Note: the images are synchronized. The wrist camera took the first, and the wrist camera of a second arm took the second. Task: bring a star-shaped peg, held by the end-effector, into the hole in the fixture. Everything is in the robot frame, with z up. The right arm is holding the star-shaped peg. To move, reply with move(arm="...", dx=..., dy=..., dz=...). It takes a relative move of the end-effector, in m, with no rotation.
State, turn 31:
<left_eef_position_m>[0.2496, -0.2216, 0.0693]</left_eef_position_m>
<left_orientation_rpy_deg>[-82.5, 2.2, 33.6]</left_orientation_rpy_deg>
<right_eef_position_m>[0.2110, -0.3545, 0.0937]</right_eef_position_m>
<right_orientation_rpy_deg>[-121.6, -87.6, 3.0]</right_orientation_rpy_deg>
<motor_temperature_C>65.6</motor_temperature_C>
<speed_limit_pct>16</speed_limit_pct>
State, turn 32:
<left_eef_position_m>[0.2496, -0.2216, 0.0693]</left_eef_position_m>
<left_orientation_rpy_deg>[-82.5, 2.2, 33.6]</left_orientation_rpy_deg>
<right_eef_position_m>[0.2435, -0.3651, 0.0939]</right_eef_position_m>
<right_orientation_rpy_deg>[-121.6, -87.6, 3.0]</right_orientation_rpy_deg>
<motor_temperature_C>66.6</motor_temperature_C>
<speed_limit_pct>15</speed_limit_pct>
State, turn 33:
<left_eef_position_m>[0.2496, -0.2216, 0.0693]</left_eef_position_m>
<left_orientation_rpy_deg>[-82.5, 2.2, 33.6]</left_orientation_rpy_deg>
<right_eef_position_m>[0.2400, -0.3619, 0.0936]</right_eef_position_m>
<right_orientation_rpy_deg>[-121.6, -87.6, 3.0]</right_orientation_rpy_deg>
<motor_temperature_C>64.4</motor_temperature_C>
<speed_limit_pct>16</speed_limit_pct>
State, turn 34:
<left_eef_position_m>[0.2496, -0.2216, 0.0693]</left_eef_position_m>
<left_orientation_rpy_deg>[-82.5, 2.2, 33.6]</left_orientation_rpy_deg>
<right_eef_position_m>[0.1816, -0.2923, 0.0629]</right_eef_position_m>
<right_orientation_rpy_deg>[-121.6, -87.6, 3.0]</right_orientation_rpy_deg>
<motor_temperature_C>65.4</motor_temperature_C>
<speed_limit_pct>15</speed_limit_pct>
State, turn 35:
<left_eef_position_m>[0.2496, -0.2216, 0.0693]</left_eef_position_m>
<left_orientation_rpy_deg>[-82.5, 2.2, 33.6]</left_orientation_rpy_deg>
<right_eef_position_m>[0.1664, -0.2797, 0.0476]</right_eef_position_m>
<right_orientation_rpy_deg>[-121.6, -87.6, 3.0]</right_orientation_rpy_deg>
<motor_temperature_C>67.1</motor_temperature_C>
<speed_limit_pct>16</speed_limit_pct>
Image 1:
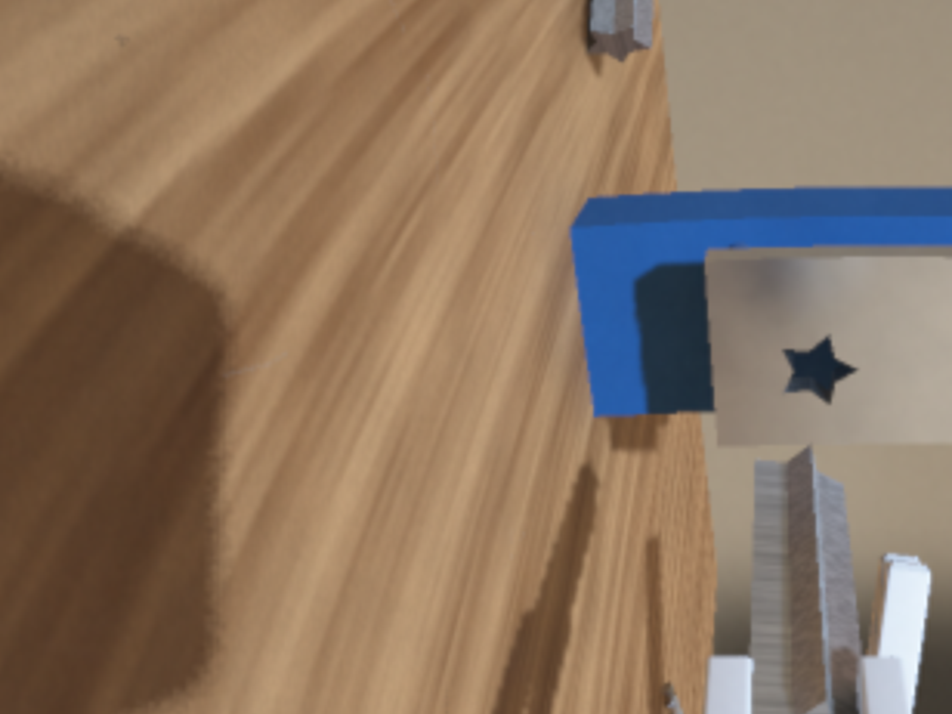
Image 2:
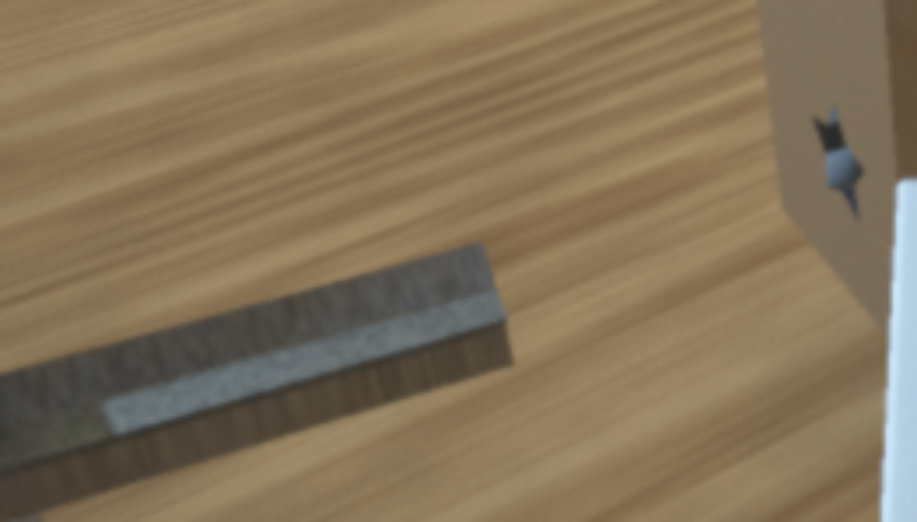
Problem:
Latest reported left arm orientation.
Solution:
[-82.5, 2.2, 33.6]

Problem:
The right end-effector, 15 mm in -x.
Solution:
move(arm="right", dx=-0.0150, dy=0.0000, dz=0.0000)
